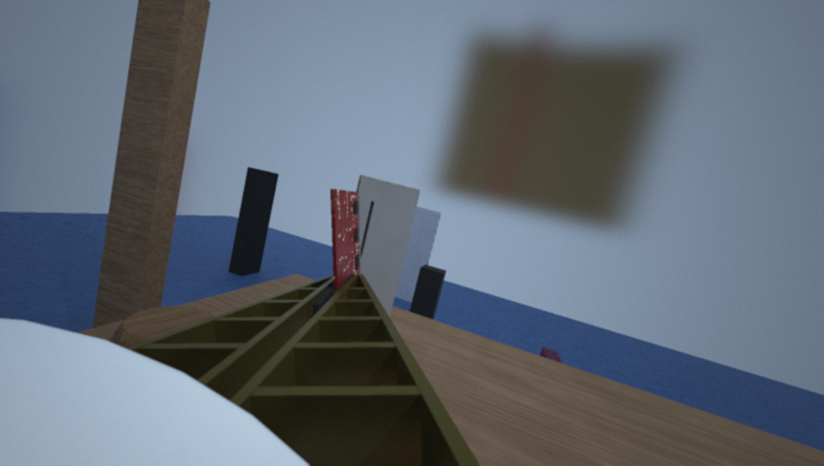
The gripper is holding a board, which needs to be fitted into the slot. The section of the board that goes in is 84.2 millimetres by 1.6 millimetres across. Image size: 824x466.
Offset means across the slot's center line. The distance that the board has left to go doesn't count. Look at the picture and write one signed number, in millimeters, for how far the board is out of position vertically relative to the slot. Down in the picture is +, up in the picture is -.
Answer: -5.0 mm

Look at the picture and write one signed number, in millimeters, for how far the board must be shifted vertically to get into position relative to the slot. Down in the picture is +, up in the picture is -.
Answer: +5.0 mm

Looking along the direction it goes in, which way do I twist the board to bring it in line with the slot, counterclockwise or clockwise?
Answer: Twist it 14.1° clockwise.

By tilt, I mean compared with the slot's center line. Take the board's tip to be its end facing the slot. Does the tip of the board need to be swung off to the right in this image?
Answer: No.
